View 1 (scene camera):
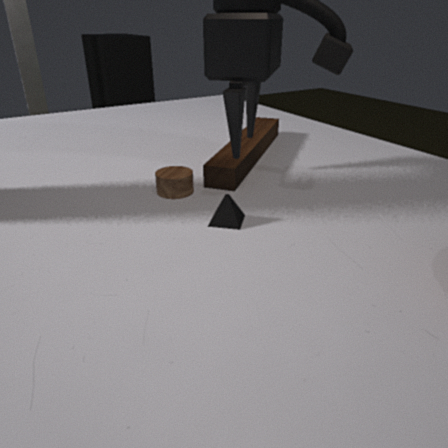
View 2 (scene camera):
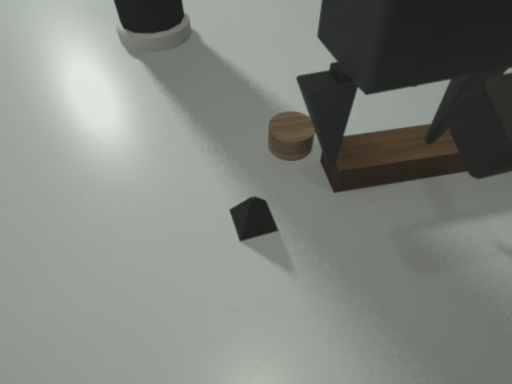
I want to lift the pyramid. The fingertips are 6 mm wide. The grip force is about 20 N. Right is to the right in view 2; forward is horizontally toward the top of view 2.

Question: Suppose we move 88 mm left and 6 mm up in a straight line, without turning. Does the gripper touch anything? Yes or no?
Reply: No
